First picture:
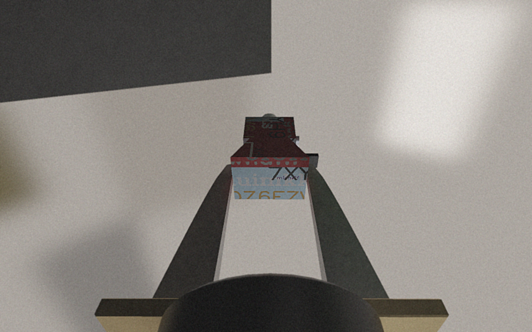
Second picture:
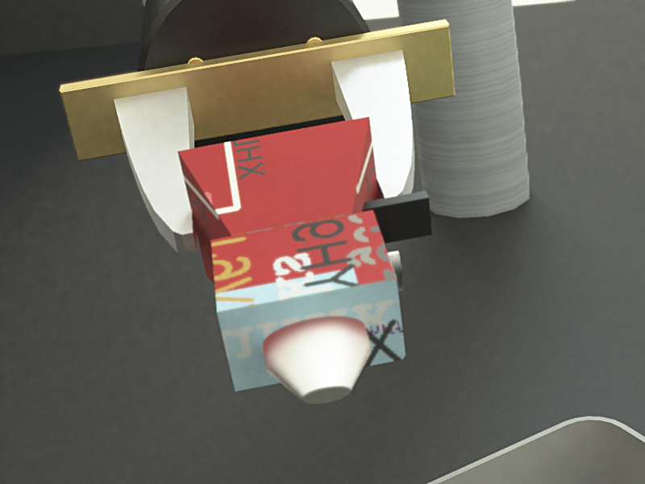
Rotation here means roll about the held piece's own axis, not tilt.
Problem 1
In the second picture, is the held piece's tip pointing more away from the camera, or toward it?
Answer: Toward

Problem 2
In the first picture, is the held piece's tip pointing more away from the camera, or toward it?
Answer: Away
